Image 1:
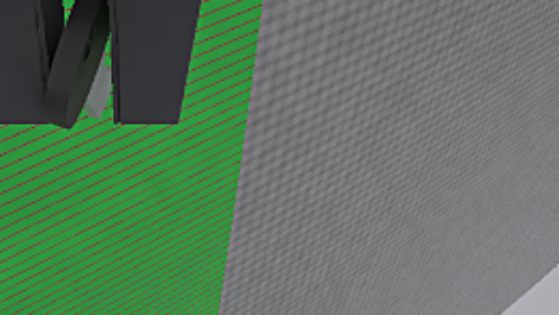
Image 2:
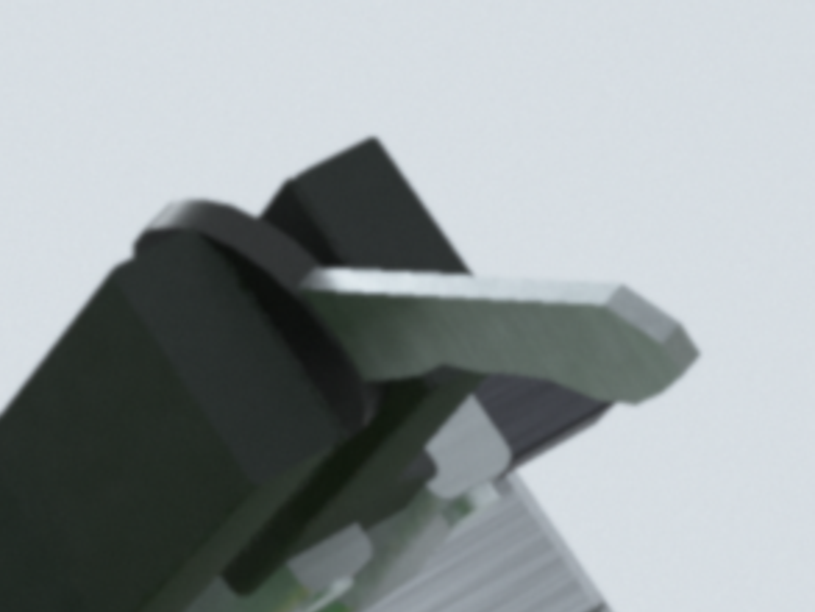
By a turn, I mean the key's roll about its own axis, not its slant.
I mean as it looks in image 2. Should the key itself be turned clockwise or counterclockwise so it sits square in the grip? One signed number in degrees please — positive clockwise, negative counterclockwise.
18
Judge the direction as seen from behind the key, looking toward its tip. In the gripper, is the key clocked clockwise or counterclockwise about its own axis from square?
clockwise
